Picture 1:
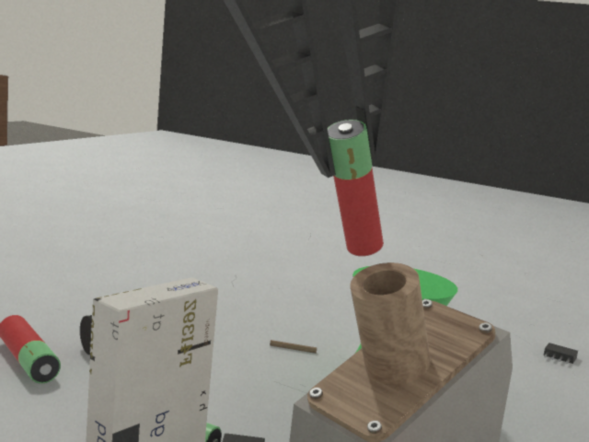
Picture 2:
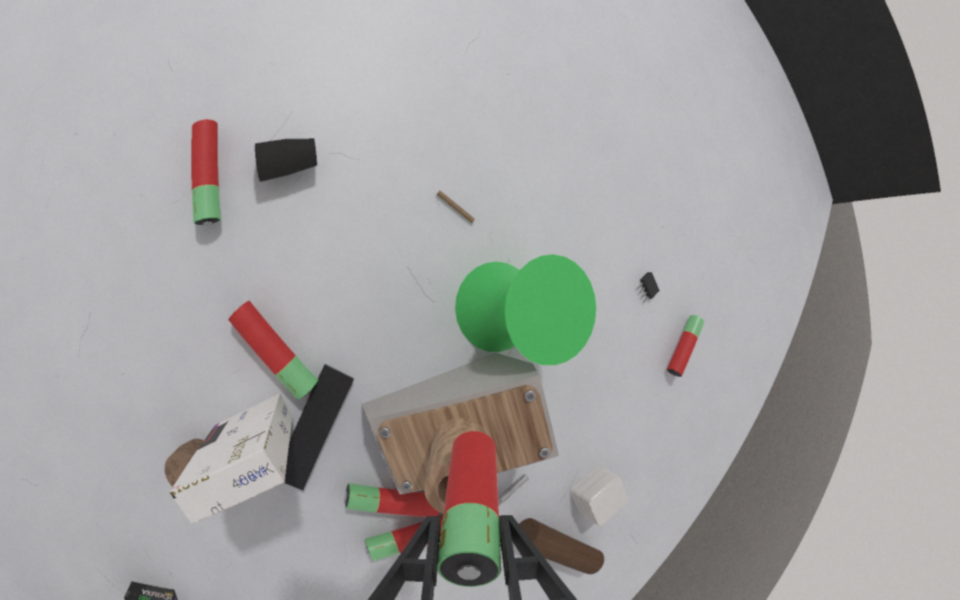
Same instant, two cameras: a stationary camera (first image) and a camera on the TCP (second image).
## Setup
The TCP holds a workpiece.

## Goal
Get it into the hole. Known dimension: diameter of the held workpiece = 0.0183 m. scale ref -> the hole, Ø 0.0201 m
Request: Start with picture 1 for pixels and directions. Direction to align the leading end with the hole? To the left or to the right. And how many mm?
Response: 6.1 mm right
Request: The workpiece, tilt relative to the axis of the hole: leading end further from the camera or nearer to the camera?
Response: further
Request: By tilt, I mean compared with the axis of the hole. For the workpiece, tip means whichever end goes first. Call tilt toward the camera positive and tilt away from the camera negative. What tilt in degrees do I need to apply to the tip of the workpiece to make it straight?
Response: +6°
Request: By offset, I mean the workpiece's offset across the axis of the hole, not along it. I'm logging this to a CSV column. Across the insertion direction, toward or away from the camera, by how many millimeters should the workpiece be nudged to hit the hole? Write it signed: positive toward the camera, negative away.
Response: 26.1
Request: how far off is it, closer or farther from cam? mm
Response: farther, 26.1 mm
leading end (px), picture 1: [365, 245]
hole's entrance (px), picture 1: [384, 281]
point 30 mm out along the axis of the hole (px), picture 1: [375, 225]
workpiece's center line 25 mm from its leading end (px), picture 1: [358, 203]
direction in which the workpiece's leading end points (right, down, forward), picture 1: [0.18, 0.81, 0.56]
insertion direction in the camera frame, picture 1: [0.19, 0.86, 0.47]
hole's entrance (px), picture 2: [459, 491]
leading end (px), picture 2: [474, 448]
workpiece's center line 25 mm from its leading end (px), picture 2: [472, 486]
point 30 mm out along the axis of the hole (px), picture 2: [458, 532]
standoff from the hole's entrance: 5.3 mm
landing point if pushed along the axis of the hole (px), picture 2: [473, 442]
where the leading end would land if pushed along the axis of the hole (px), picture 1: [366, 254]
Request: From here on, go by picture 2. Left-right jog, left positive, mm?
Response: 6.4 mm
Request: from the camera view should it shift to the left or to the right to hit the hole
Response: to the left
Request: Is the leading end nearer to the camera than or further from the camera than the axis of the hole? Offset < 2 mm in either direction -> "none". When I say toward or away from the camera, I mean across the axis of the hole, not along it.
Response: nearer
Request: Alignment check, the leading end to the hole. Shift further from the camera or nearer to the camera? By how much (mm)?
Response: 26.0 mm further
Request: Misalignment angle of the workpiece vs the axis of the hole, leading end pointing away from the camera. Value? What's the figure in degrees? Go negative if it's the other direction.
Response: -5
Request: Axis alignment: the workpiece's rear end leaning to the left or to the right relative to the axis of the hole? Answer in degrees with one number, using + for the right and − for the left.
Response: -2
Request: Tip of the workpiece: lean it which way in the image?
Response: Left
